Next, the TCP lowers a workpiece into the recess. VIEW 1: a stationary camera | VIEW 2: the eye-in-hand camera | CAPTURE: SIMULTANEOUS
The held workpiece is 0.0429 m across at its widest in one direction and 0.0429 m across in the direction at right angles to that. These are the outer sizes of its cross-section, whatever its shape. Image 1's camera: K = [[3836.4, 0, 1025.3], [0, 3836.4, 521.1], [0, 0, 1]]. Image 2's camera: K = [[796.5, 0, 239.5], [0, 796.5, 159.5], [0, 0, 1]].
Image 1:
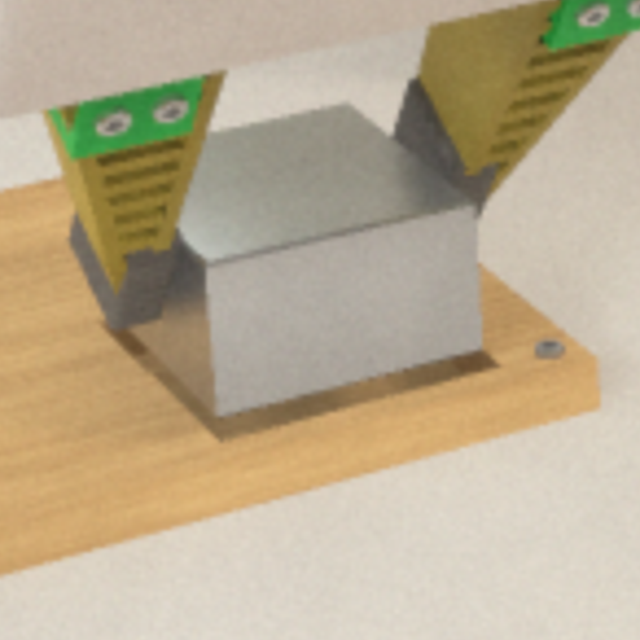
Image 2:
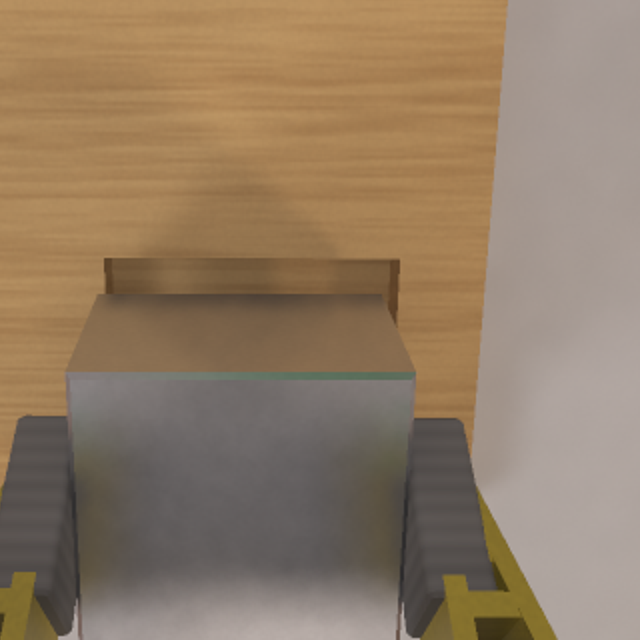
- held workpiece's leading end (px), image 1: x=291, y=330
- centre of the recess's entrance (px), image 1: x=298, y=344
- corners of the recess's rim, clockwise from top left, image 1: x=97, y=322, x=370, y=254, x=502, y=366, x=219, y=442
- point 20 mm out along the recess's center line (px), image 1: x=288, y=225
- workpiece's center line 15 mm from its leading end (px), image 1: x=285, y=241
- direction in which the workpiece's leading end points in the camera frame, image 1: [-0.03, 0.87, 0.49]
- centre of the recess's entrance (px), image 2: x=250, y=392
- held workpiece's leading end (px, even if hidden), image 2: x=239, y=418
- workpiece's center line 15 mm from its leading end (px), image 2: x=239, y=477
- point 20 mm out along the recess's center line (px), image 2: x=252, y=466
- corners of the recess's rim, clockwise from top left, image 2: x=103, y=257, x=400, y=258, x=386, y=517, x=113, y=515
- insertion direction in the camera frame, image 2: [0.00, -0.23, 0.97]
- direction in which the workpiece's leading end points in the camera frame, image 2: [-0.01, -0.23, 0.97]
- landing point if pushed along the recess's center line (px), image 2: x=239, y=405
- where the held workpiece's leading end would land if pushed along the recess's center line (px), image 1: x=293, y=353
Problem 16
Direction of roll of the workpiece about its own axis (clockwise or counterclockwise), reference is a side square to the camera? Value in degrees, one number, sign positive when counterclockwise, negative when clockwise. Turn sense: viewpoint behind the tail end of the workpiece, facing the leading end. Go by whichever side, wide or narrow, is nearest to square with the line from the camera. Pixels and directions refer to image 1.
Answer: 22.8
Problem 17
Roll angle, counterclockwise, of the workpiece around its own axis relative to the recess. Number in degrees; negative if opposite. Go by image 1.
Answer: 0.0
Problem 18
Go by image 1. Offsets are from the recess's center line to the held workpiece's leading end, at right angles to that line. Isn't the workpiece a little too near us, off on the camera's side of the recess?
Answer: Yes
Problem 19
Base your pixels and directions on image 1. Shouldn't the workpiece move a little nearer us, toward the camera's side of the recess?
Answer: No
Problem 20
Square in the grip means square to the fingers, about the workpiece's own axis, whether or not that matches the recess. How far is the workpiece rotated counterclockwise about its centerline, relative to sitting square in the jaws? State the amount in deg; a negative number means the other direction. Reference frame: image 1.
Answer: 0.0
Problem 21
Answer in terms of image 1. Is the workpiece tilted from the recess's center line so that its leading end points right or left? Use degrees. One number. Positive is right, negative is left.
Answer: -0.5
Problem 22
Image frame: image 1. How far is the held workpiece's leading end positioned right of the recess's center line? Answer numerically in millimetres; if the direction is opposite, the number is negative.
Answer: -0.9
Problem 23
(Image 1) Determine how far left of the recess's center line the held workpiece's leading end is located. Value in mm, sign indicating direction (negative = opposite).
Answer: 0.9
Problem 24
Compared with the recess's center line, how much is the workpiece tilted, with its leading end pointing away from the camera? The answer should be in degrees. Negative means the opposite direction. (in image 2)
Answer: -0.3
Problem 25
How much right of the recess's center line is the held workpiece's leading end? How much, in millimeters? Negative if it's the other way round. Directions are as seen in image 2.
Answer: -1.9
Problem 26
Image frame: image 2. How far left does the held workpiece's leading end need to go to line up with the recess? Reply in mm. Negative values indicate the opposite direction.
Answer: -1.9
